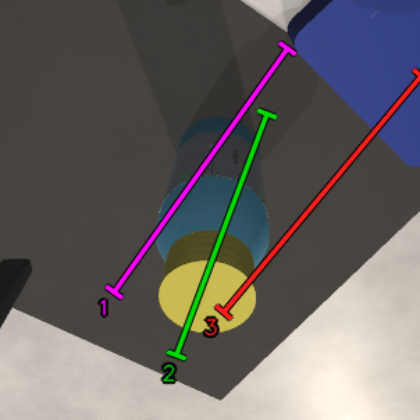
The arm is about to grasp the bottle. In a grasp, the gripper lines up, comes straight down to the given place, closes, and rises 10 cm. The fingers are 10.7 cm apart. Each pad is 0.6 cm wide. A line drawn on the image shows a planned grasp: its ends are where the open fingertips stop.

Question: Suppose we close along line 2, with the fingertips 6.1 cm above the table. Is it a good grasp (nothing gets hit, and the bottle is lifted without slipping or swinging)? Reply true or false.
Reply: true
